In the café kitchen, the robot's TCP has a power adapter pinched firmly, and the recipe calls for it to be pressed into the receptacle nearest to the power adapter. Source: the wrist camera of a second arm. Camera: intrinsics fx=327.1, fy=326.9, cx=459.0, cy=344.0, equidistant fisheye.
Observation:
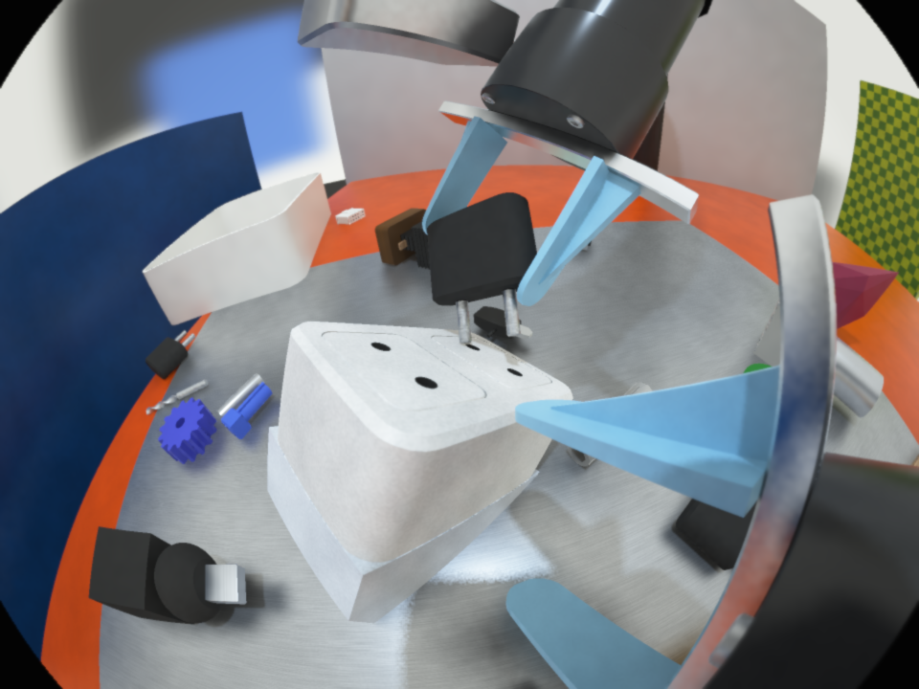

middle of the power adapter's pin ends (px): [488, 339]
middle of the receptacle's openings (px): [492, 359]
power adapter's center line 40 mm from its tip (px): [476, 227]
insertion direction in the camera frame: [-0.33, 0.91, 0.26]
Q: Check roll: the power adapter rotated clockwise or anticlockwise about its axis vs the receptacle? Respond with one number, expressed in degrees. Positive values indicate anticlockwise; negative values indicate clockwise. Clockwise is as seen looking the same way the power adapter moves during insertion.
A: 3
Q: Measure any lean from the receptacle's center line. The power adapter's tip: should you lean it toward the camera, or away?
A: away
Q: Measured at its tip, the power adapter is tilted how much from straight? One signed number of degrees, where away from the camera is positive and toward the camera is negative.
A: -17°
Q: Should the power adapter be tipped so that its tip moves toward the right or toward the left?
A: Its tip should move toward the left.
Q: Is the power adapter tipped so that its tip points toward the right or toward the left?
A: Its tip points toward the right.
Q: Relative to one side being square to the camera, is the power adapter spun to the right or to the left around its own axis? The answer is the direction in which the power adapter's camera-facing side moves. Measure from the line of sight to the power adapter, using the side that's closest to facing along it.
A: left
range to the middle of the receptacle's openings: 11.1 cm
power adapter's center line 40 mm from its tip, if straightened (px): [532, 225]
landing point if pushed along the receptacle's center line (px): [482, 355]
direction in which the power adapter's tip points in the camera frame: [0.10, 0.99, -0.07]
